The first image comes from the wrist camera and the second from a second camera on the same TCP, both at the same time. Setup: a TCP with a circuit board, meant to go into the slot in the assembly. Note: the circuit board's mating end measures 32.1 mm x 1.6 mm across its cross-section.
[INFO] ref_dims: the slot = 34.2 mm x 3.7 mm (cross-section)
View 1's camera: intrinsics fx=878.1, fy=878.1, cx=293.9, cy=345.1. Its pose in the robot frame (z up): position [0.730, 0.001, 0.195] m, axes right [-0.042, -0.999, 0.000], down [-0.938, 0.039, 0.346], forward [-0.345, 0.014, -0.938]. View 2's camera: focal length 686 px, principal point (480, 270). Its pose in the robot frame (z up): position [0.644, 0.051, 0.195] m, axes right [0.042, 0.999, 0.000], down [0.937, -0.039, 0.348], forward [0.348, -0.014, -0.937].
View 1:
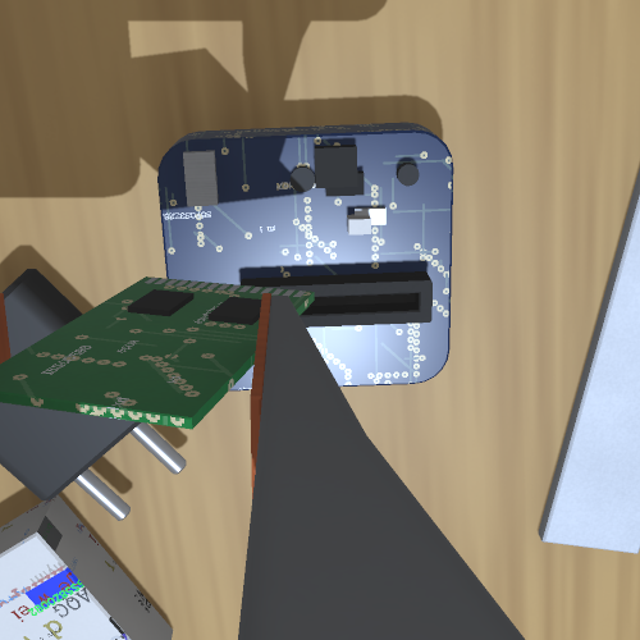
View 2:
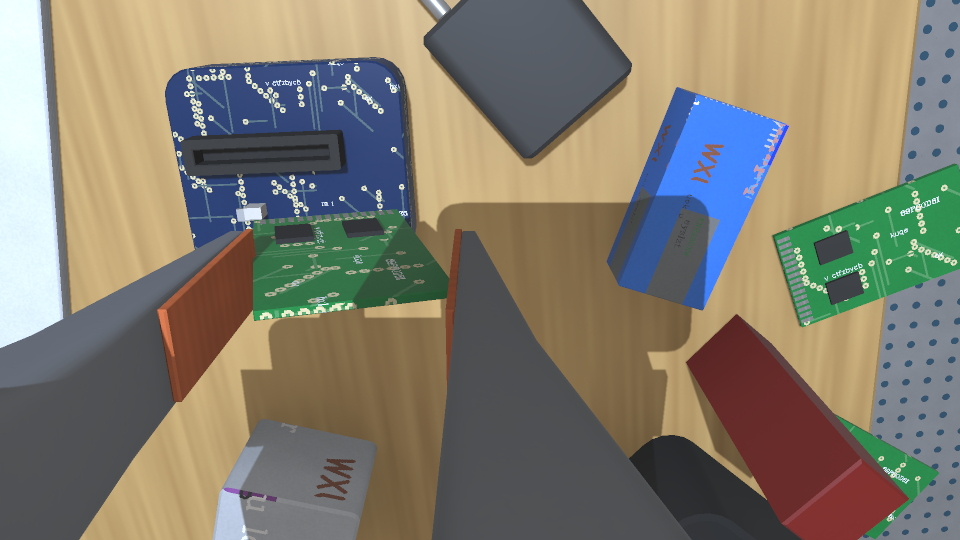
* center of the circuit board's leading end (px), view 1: (228, 287)
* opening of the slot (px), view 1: (336, 305)
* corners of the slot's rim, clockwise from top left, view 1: (252, 300), (419, 293), (419, 310), (253, 317)
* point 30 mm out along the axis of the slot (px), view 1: (343, 357)
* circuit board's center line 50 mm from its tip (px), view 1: (86, 397)
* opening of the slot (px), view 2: (261, 155)
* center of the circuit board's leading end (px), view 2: (327, 217)
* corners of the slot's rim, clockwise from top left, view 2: (192, 150), (327, 145), (329, 159), (195, 165)
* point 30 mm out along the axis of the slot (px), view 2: (218, 182)
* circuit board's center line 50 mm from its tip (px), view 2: (356, 296)
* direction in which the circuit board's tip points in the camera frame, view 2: [-0.30, -0.33, 0.90]
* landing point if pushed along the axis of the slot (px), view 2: (344, 194)
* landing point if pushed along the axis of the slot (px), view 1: (235, 257)

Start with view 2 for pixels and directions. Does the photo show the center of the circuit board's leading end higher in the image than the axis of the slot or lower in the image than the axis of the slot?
lower

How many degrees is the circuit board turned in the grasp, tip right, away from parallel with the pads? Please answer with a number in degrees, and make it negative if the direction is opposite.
-17

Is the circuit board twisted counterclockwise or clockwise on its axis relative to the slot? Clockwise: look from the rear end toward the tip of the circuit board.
clockwise

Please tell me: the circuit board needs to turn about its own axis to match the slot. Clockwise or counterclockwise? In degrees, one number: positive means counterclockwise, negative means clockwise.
2

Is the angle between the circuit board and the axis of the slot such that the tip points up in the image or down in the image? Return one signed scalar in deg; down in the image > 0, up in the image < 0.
0

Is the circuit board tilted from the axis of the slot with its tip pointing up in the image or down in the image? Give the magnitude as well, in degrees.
0°

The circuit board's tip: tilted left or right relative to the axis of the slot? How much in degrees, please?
left, 17°

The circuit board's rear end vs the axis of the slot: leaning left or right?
right

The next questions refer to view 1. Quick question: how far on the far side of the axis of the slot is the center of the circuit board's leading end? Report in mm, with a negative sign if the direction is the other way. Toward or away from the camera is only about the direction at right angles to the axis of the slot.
-9

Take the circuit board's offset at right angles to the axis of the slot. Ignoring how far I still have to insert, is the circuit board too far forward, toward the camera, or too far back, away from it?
It's too far forward.
